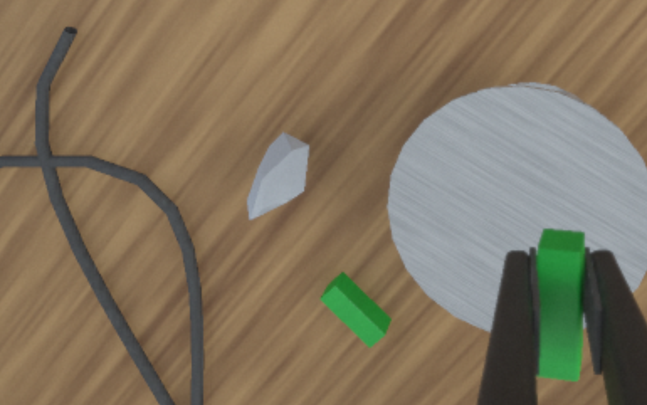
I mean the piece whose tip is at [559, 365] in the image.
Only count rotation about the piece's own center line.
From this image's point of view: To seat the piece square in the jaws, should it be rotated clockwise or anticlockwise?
Anticlockwise

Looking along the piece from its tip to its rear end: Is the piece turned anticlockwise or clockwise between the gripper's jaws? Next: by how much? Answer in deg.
11.5 deg anticlockwise

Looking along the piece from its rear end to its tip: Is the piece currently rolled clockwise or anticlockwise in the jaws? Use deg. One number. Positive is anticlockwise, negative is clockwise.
-11.5
